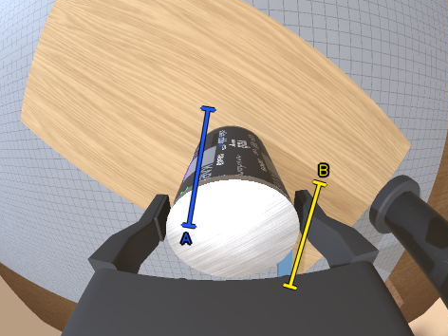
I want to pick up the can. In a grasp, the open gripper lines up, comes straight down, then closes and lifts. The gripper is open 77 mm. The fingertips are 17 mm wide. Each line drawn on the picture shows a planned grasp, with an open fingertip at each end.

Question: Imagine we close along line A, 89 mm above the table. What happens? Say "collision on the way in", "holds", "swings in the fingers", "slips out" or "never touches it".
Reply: collision on the way in
